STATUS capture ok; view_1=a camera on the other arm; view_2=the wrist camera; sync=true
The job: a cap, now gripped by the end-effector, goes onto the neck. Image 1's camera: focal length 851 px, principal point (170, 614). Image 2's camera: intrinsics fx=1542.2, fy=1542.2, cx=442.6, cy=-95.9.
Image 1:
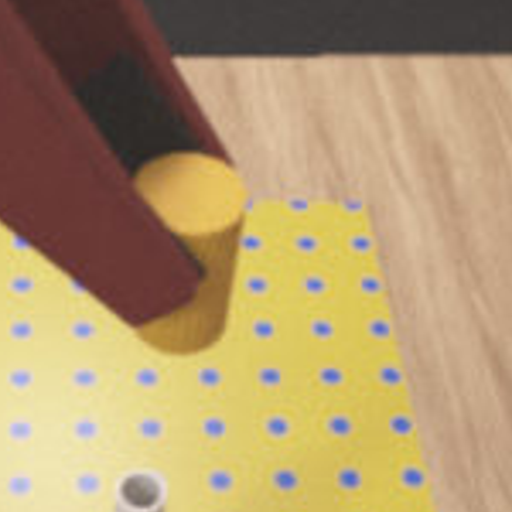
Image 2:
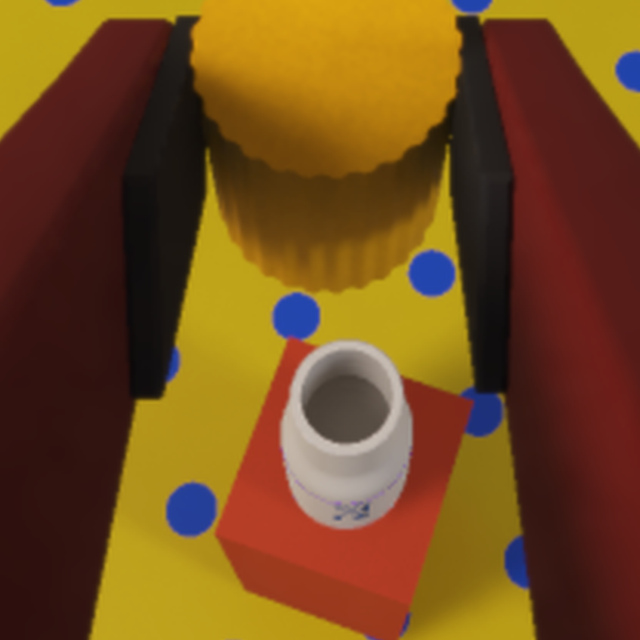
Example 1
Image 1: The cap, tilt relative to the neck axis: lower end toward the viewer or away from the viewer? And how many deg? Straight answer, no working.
0 degrees
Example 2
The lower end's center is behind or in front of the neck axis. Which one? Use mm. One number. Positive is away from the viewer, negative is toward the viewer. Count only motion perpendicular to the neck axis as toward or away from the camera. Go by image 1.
0.7
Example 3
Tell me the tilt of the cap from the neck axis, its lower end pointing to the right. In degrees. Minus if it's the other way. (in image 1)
0
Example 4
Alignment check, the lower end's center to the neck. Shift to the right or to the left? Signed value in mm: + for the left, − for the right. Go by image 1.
5.8
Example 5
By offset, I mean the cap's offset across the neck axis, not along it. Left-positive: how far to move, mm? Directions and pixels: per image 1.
5.8 mm
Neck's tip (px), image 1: (141, 490)
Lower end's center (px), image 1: (178, 317)
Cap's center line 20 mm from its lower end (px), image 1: (185, 243)
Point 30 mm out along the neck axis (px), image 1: (145, 426)
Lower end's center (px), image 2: (328, 184)
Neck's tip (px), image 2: (347, 396)
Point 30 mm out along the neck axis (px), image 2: (346, 340)
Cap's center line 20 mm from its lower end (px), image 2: (327, 105)
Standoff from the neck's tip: 68.1 mm
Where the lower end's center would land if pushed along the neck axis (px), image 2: (334, 353)
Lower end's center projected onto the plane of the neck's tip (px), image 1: (161, 490)
